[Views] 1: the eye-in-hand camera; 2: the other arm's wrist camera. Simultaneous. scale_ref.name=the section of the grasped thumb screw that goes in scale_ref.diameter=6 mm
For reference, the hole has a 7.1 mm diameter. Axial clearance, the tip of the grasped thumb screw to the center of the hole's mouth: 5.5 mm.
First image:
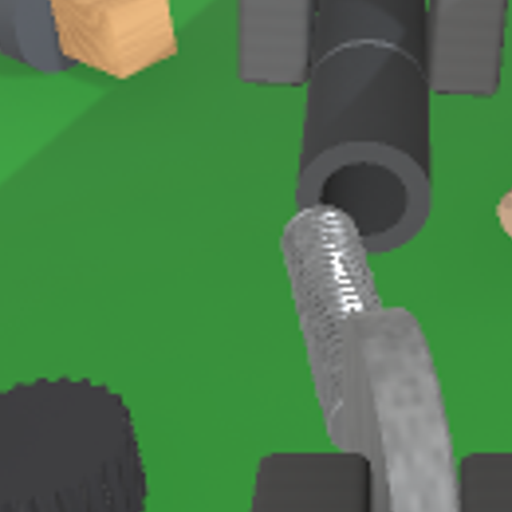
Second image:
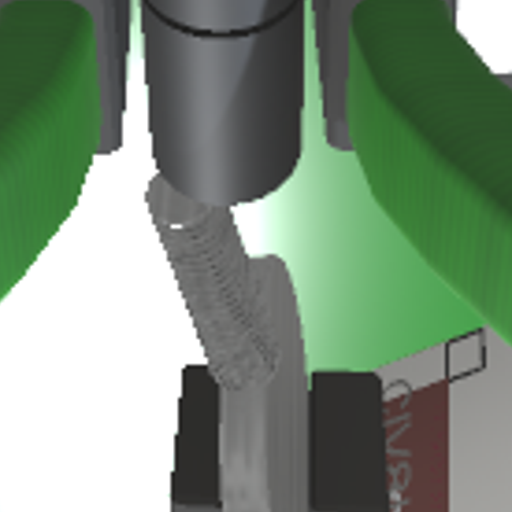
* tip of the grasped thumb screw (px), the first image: (319, 236)
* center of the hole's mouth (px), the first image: (363, 199)
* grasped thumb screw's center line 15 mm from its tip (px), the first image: (352, 356)
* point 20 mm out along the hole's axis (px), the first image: (357, 359)
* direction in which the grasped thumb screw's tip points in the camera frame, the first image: [-0.19, -0.56, 0.81]
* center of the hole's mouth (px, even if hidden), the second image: (226, 138)
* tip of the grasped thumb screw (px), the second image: (182, 188)
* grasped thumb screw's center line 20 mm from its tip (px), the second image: (240, 346)
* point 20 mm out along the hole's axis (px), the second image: (230, 303)
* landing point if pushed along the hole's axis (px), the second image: (179, 140)
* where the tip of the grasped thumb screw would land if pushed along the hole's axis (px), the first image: (322, 197)

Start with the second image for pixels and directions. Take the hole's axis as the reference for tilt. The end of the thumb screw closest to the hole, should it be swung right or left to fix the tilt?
It should be swung right.

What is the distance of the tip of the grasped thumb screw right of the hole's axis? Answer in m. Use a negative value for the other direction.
-0.0033

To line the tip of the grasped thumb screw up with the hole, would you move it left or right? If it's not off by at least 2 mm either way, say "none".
right

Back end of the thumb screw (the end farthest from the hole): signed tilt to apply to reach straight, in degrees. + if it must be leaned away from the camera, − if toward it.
2°

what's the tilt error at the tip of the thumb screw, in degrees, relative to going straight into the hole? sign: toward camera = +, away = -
-2°

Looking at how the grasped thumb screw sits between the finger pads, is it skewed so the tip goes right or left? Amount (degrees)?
12 degrees left
